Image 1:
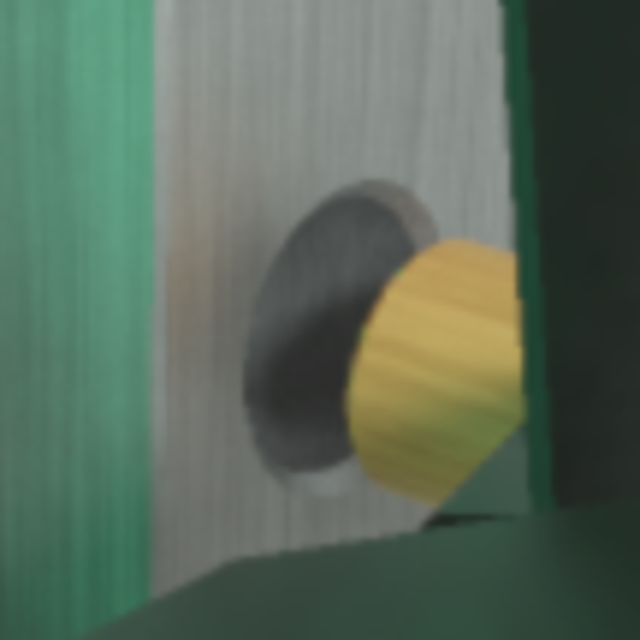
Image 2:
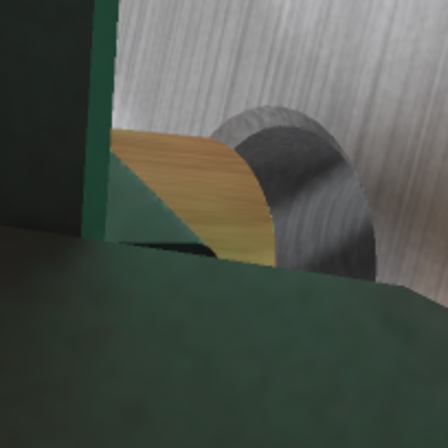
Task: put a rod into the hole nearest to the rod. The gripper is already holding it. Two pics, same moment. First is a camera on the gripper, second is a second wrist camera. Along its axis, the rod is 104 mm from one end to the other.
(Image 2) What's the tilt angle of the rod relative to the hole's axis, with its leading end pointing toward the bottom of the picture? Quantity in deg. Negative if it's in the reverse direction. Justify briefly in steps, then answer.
Leading end at (202, 264)
10 mm back along its center line: (120, 259)
If it were straight, that would be at (120, 264)
The difference has a component of 5.2 px toward the top of the picture
At about 10.08 px/mm, that's 5.2 / 10.08 = 0.5 mm
Its tail end leans asin(0.5 / 10) = 3° that way, so its leading end points toward the bottom of the picture
Final answer: +3

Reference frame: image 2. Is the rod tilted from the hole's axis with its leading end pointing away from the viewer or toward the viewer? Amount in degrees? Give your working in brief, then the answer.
If it were straight, the rod would be seen about 52° from end-on
It's seen about 52° from end-on
Its tail end leans 52 - 52 = 0°
Final answer: 0°
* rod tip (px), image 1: (419, 362)
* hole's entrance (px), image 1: (354, 340)
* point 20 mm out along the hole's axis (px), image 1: (522, 389)
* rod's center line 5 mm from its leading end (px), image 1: (462, 376)
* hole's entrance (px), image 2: (264, 262)
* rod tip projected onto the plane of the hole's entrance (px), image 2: (267, 264)
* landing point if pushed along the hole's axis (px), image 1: (350, 342)

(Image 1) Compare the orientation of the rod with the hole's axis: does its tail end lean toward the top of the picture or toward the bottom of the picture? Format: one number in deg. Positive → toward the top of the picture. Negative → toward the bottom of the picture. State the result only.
-2

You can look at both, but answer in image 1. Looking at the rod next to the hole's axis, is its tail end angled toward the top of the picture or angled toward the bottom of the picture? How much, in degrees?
2° down
